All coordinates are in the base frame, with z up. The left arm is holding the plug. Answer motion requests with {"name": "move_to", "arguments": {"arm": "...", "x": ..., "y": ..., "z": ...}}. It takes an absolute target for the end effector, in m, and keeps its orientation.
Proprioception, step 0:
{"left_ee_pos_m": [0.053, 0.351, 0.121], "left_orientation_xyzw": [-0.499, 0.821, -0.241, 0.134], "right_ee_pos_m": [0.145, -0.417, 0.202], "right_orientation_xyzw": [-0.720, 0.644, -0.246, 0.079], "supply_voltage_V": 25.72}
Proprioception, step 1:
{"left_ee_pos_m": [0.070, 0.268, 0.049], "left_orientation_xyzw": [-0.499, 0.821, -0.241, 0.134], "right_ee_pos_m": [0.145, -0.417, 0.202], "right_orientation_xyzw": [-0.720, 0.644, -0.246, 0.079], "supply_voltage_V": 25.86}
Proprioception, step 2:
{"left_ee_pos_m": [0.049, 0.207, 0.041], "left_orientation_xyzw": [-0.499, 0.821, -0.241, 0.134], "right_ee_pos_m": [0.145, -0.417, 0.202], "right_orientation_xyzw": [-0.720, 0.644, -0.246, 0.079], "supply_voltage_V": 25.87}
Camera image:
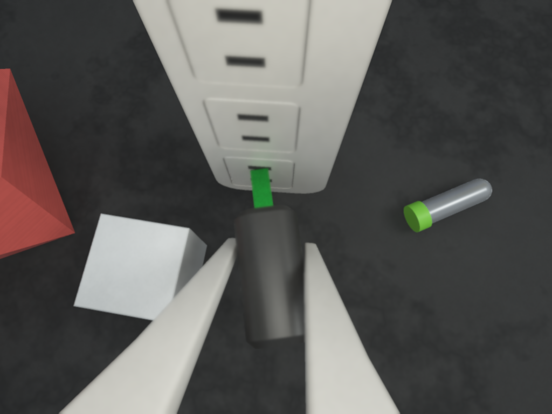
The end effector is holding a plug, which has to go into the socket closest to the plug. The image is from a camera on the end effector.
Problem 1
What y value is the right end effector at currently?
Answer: -0.417
